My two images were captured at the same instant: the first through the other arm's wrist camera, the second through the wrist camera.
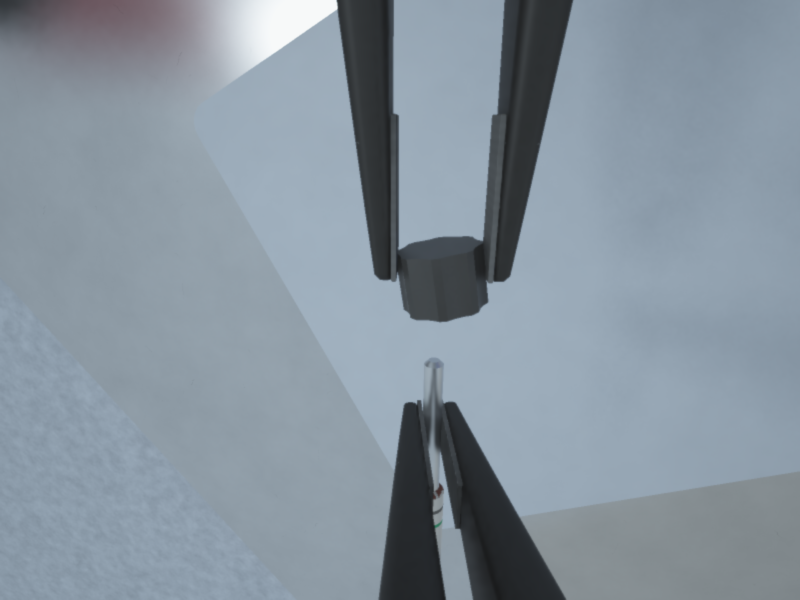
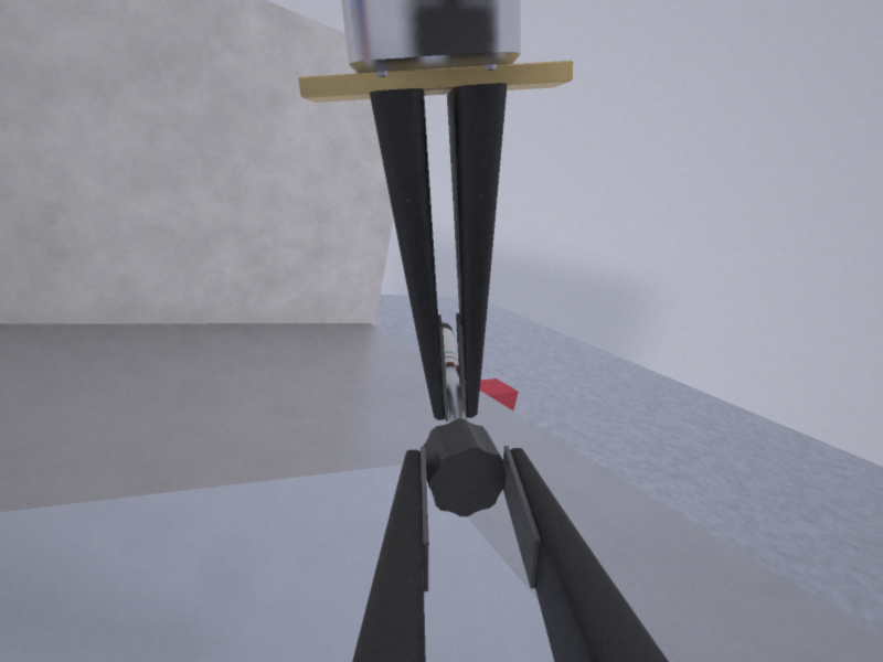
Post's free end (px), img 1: (434, 359)
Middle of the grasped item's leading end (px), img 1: (445, 305)
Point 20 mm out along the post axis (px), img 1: (436, 299)
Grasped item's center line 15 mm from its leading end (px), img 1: (439, 255)
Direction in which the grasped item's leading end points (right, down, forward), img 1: [0.15, 0.93, 0.34]
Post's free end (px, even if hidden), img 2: (459, 427)
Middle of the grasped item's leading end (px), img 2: (455, 451)
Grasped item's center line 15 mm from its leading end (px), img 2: (467, 477)
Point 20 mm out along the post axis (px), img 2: (464, 459)
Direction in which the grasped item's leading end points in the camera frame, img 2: [-0.20, -0.32, 0.92]
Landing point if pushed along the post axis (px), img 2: (451, 421)
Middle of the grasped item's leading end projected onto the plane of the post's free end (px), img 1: (443, 363)

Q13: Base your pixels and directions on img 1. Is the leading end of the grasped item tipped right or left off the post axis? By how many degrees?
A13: Right, 9°

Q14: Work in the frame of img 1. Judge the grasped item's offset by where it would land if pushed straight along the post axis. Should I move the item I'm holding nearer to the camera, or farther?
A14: I should move it farther.

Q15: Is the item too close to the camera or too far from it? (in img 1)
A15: Too close

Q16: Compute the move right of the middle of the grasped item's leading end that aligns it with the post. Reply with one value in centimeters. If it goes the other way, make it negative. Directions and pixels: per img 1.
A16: -0.29

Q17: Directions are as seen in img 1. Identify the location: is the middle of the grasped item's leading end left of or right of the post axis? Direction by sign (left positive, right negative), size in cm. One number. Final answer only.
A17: -0.29
